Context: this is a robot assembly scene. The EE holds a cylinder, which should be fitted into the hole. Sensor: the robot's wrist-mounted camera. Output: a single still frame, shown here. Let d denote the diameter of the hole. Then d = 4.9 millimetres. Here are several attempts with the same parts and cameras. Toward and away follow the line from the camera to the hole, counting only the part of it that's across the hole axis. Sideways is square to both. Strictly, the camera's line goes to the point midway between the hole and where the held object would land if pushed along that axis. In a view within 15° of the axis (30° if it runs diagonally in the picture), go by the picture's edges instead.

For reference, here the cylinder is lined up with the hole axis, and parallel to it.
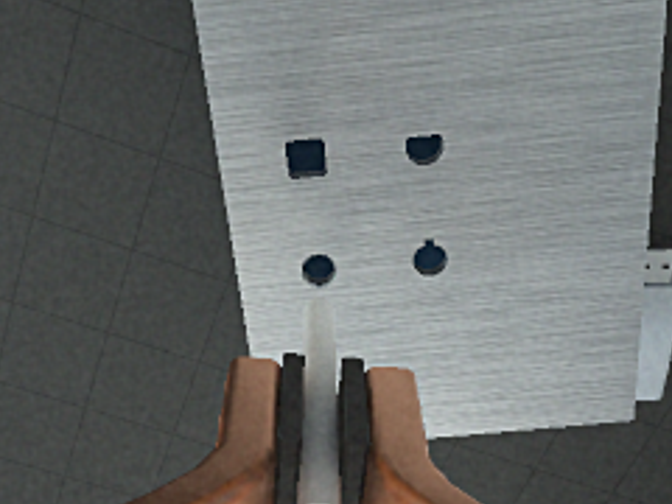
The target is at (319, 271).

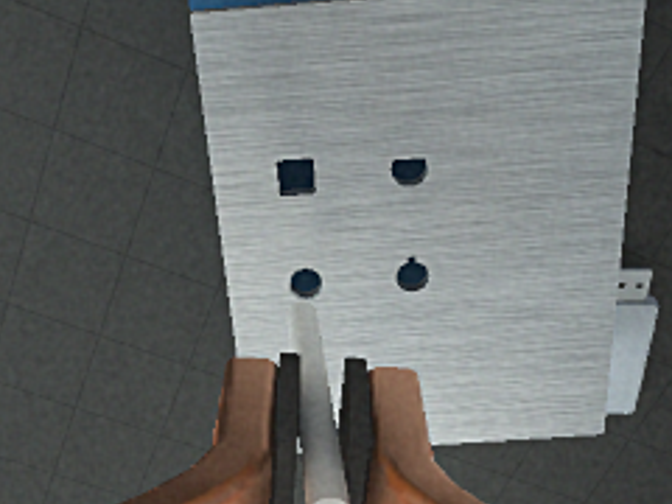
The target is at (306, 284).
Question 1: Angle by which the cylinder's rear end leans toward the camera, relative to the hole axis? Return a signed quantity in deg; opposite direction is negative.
1
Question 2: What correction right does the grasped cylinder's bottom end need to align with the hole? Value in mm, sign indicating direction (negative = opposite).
0.4
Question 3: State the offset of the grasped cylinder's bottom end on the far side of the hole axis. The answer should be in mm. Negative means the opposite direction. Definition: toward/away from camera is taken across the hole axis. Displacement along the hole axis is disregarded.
-3.7

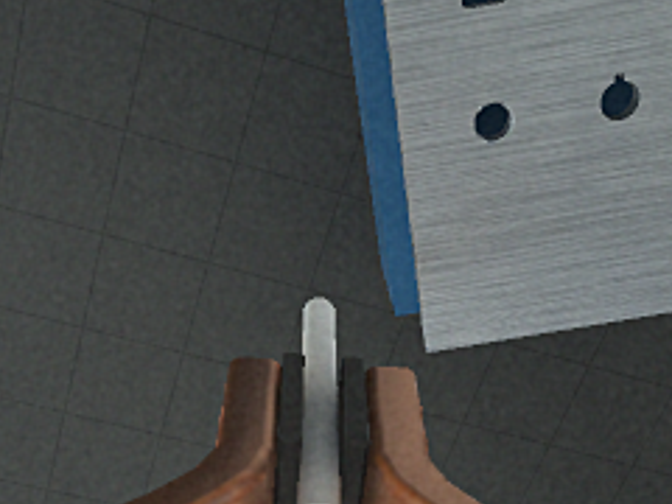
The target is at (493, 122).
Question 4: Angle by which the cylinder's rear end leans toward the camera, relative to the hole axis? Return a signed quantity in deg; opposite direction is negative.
-1
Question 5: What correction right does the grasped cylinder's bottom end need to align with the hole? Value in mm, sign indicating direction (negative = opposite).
30.3
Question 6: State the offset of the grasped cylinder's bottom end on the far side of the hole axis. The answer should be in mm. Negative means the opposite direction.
13.4
